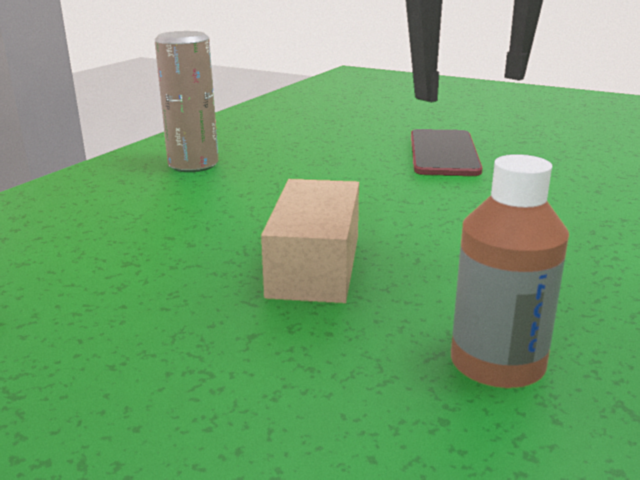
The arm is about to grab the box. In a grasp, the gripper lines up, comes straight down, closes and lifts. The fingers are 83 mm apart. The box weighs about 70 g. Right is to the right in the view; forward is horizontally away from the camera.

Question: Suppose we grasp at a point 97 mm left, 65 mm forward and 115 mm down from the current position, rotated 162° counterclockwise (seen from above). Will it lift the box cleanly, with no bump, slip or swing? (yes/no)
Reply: no
